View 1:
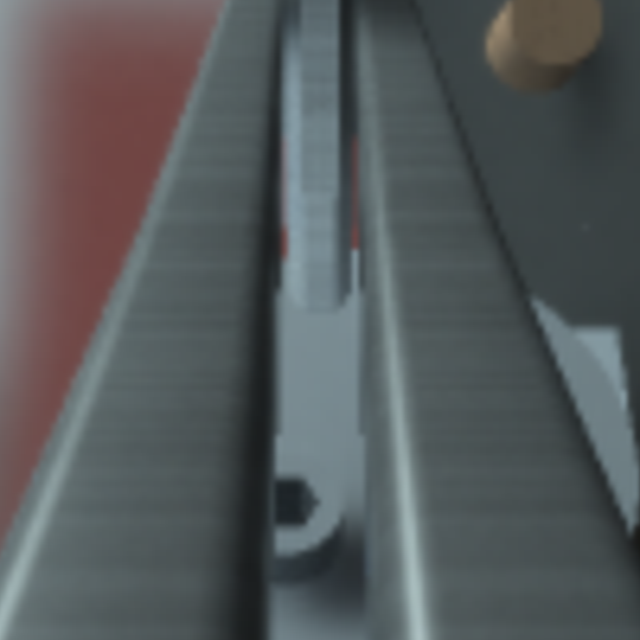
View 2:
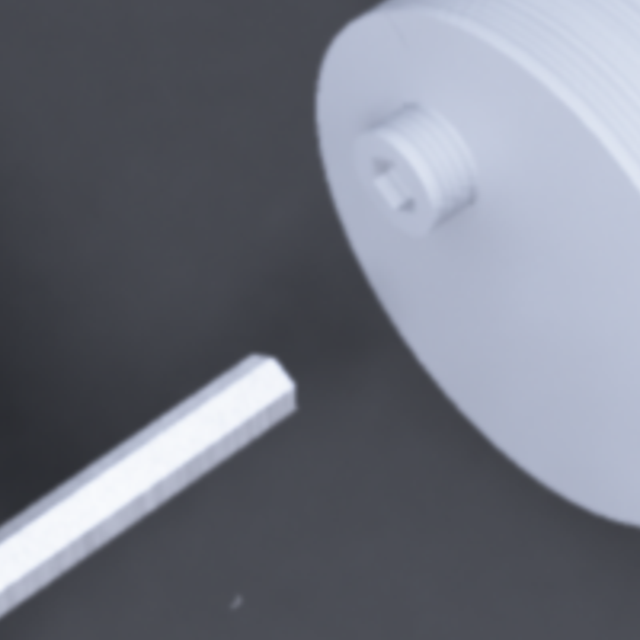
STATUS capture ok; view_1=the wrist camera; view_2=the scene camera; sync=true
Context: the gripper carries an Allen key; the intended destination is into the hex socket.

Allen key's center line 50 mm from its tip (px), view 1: x=319, y=19
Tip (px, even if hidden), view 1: x=320, y=293
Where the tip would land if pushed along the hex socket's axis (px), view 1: x=320, y=430
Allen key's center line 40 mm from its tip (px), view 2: x=34, y=548
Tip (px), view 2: x=277, y=379
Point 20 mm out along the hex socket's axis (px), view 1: x=285, y=420
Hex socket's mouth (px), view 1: x=286, y=502
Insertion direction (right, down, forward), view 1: [0.00, 0.78, 0.63]
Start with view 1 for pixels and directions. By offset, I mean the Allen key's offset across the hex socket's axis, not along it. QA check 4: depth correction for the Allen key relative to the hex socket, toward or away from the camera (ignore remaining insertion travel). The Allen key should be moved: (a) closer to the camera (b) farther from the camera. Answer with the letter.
a
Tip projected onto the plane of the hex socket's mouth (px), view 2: x=456, y=255
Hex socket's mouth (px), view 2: x=393, y=185
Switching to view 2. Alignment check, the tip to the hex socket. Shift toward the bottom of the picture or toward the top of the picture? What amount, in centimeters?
Up, 1.29 cm
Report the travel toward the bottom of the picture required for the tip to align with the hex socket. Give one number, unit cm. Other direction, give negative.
-1.29
